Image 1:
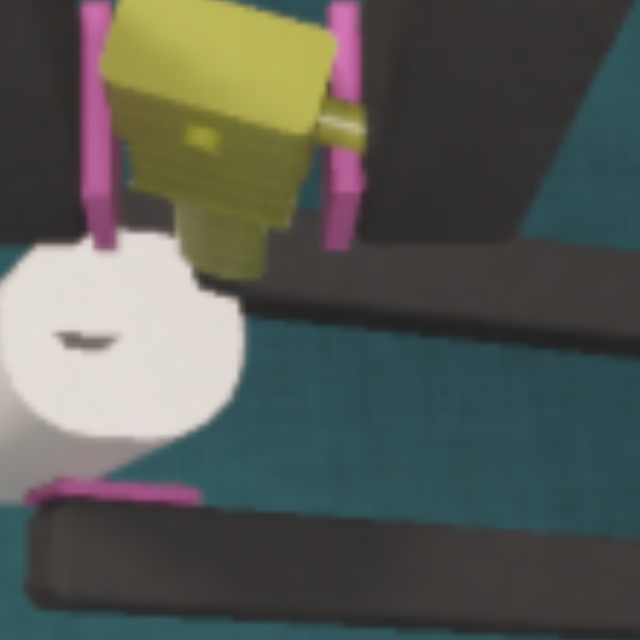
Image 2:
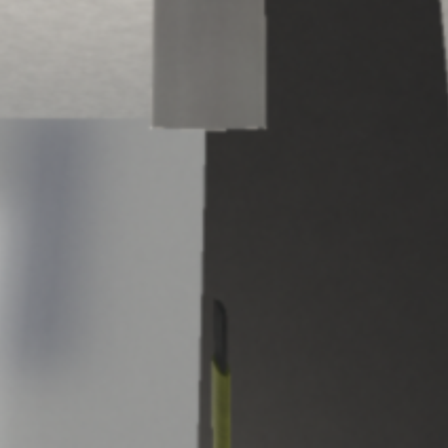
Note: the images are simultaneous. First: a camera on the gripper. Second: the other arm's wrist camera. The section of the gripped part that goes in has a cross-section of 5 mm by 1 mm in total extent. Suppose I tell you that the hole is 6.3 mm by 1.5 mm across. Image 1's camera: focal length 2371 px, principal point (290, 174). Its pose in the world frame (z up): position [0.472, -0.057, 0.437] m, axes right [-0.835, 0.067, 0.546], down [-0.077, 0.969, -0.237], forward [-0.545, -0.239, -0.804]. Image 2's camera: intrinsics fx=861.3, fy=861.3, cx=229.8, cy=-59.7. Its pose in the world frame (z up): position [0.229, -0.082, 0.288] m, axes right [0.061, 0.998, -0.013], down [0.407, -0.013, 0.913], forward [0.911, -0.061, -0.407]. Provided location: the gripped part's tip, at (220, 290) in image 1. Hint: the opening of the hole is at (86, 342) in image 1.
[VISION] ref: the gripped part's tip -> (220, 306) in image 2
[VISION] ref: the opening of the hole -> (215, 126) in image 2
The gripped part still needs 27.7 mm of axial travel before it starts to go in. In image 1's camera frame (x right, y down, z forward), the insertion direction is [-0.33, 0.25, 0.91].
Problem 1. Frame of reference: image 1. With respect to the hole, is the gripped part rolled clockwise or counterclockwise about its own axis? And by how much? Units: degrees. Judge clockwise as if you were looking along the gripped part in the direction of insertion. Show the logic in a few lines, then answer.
Across its tip, its midline runs from (191, 282) to (249, 298)
Matched to the hole, that would run from (189, 290) to (251, 290)
So it's rolled about 16° clockwise
Answer: Clockwise, 16°
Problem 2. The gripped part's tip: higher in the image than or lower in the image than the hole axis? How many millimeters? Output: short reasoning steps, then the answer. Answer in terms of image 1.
Tip at (220, 290), hole at (86, 342)
Gap along the axis ≈ 27.7 mm
Pushed straight in, it lands at (125, 354)
Its miss has a component of 10.3 px toward the bottom of the picture
Scale that way ≈ 11.26 px/mm
Offset = 10.3 / 11.26 = 0.9 mm
Answer: Lower, 0.9 mm
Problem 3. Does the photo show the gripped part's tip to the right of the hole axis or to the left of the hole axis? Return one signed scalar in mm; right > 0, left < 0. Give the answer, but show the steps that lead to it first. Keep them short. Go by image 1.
Tip at (220, 290), hole at (86, 342)
Gap along the axis ≈ 27.7 mm
Pushed straight in, it lands at (125, 354)
Its miss has a component of 38.7 px right
Scale that way ≈ 11.11 px/mm
Offset = 38.7 / 11.11 = 3.5 mm
Answer: 3.5
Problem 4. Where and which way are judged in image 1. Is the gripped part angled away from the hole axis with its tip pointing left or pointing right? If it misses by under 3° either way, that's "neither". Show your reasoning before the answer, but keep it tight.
Tip at (220, 290)
50 mm back along its center line: (218, 103)
If it were straight, that would be at (481, 114)
The difference has a component of 249.2 px left
At about 16.47 px/mm, that's 249.2 / 16.47 = 15.1 mm
Its back end leans asin(15.1 / 50) = 18° that way, so its tip points right
Answer: Right
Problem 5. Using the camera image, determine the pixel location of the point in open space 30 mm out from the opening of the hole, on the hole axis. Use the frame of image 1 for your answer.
(185, 269)
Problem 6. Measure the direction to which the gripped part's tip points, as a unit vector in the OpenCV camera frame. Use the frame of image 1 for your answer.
[-0.03, 0.26, 0.97]
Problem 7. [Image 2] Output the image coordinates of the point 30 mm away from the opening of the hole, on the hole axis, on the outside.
(215, 316)
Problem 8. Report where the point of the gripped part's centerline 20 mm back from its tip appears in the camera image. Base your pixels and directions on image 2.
(221, 422)
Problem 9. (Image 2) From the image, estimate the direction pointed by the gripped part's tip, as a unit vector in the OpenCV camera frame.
[0.00, -0.99, -0.13]
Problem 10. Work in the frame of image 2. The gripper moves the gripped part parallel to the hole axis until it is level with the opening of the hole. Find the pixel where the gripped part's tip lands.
(220, 126)
